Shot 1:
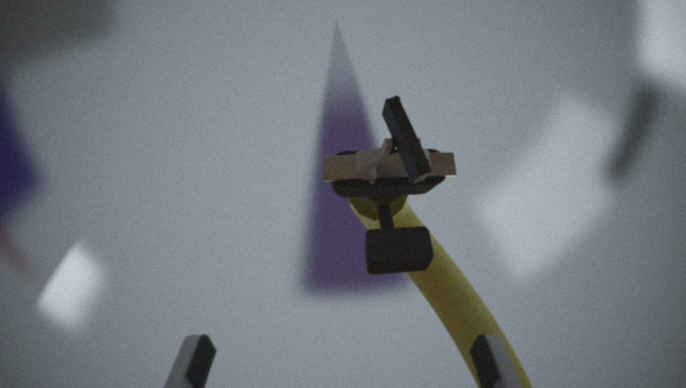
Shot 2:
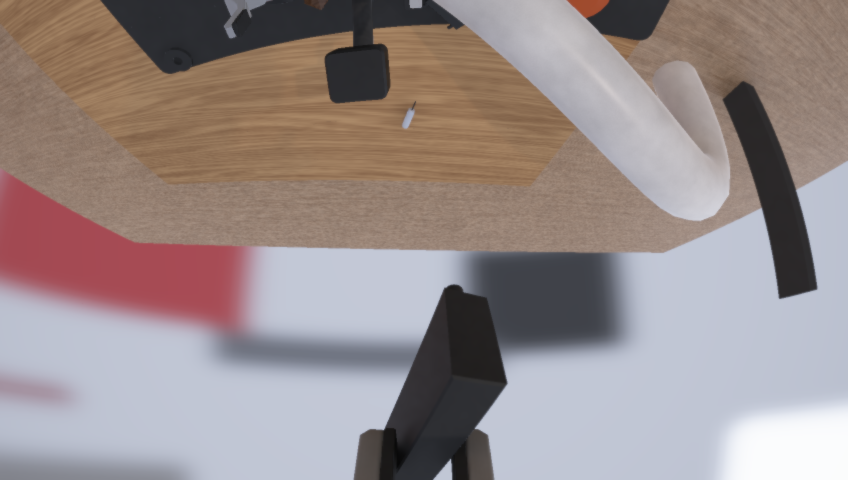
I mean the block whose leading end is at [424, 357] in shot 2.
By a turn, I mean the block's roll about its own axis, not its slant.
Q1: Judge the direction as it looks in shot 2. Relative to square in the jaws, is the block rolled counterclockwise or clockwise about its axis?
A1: clockwise

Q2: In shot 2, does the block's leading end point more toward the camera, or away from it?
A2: away

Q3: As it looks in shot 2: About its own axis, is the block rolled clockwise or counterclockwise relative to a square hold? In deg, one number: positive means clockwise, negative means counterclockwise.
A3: 16.9

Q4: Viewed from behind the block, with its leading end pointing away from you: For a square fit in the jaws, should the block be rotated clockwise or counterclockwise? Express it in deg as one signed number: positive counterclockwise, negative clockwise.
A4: 16.9
